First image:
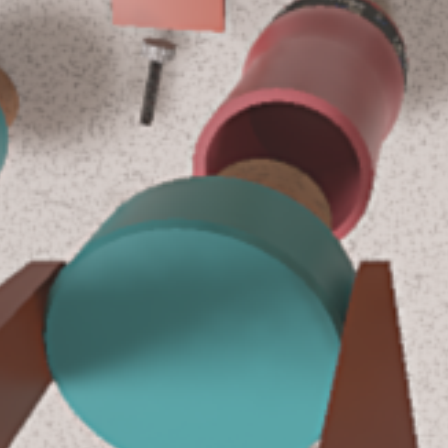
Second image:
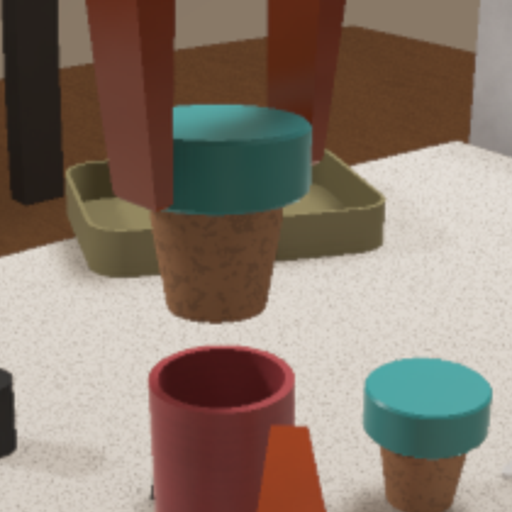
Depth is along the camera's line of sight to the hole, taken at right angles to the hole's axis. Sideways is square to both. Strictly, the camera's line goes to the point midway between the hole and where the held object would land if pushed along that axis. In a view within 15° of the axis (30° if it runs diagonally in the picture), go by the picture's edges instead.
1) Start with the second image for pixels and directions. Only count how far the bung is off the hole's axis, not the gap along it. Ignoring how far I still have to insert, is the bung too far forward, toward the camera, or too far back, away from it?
It's too far back.

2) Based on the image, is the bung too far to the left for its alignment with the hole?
Yes

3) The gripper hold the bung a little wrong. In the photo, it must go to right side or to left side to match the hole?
Right side

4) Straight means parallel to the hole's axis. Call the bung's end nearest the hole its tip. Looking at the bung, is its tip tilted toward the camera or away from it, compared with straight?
toward

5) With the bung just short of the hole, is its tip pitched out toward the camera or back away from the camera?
Out toward the camera
